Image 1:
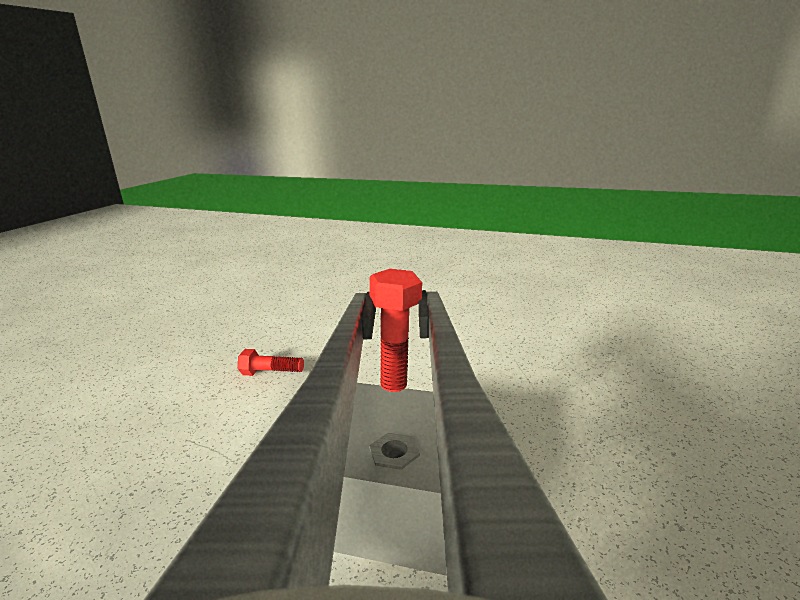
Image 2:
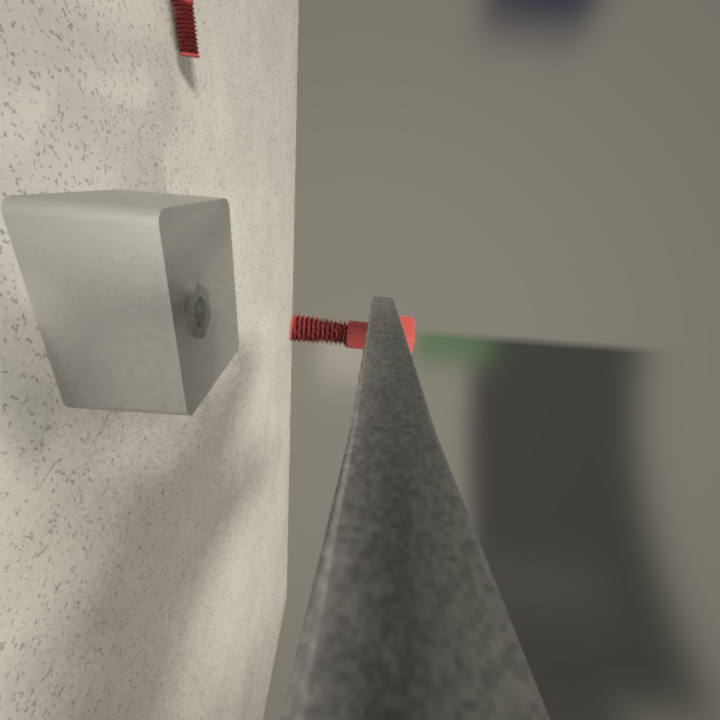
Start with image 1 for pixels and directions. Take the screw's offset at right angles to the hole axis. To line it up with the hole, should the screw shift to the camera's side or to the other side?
the other side
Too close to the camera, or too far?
Too close.
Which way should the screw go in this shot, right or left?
It should go left.
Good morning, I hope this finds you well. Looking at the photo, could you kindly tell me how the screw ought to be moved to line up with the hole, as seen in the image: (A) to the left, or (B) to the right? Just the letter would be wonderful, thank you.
A
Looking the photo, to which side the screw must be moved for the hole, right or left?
Left
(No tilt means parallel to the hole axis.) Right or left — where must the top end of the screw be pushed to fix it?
It must be pushed to the left.
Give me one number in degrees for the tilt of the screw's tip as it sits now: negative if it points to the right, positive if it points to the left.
+3°
